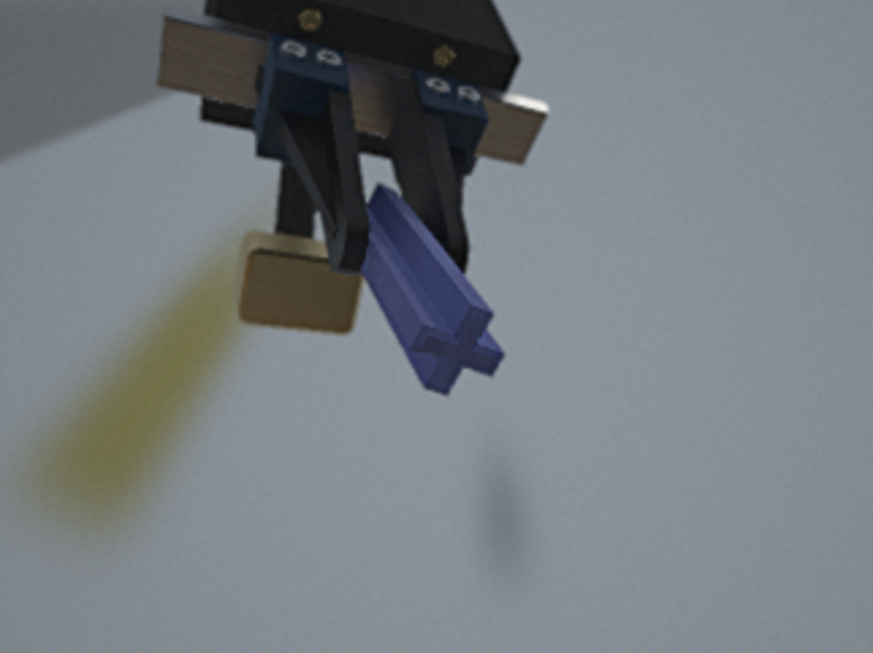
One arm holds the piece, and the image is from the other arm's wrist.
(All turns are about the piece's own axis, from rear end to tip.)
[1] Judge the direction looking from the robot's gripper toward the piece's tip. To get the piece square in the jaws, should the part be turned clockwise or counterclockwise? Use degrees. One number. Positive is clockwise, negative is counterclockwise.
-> 13.8
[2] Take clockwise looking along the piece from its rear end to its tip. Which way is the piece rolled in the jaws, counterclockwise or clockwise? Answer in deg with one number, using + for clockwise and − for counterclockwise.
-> -13.8
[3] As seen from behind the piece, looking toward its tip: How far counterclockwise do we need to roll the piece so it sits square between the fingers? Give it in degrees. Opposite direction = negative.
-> -13.8
